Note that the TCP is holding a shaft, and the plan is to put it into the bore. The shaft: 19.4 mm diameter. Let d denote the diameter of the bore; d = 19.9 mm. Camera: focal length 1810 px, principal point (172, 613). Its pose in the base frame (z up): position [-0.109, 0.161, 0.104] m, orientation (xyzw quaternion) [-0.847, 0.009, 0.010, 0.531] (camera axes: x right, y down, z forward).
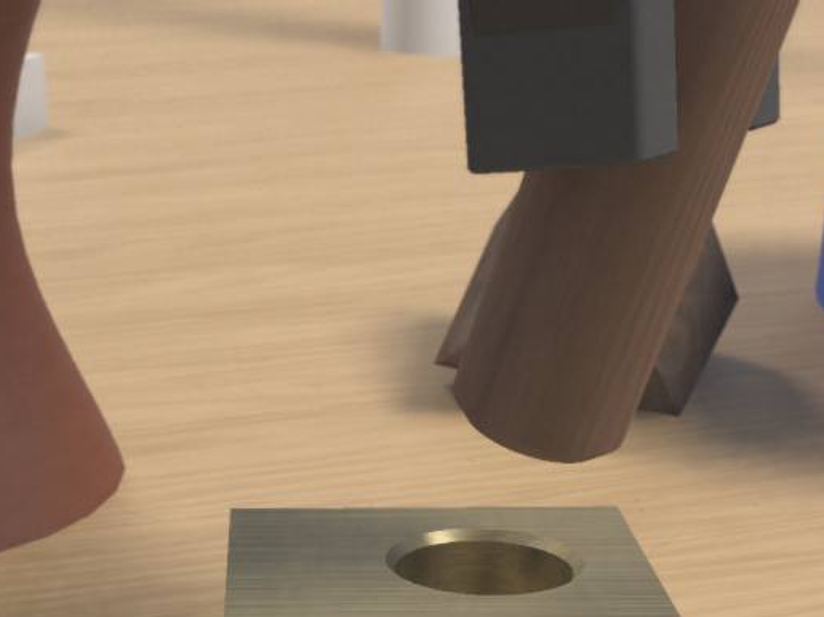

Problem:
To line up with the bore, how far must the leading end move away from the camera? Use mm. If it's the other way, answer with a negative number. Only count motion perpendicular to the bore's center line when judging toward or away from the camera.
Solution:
-1.4

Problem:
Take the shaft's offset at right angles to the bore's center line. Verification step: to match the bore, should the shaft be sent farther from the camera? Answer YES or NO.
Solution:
NO

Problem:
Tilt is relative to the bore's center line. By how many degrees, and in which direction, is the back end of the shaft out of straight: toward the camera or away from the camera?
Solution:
9°, toward the camera

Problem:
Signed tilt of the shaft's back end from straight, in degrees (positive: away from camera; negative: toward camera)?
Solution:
-9°

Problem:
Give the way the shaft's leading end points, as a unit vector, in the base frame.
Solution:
[-0.24, 0.12, -0.96]

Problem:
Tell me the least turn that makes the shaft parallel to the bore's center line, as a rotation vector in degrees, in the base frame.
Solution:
[-11, -14, 1]
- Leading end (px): (531, 427)
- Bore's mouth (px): (484, 560)
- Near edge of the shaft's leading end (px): (528, 456)
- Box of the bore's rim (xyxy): [395, 531, 574, 591]
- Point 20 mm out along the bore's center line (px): (491, 386)
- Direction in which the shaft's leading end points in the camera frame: [-0.22, 0.82, 0.53]
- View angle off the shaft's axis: 67 degrees
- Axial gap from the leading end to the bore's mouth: 15.2 mm
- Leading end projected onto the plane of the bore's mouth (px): (525, 557)
